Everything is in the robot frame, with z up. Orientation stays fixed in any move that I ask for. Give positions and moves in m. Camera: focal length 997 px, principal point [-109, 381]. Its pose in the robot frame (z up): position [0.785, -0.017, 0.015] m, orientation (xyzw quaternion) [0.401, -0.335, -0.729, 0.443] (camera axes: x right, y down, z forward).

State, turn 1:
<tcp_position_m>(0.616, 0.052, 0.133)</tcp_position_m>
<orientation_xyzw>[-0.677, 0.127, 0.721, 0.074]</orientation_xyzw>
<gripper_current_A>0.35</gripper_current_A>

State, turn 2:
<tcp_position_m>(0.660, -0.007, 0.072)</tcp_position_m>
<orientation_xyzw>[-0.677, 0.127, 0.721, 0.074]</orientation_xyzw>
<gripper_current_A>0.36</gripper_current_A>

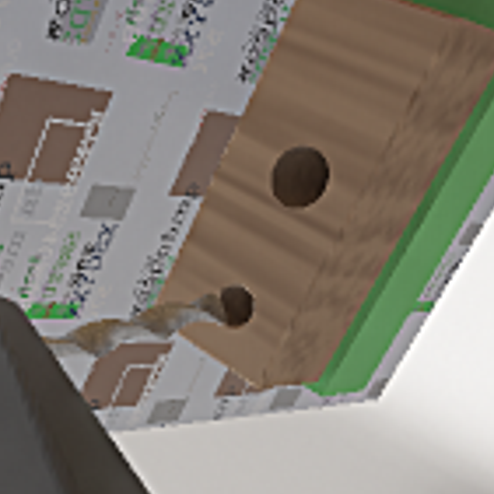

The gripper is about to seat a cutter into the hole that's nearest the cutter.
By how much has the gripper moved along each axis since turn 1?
(0.044, -0.059, -0.061)
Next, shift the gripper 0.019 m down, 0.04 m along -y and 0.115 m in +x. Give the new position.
(0.775, -0.047, 0.053)
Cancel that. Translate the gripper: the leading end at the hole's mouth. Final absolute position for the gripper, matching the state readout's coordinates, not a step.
(0.654, -0.010, 0.072)
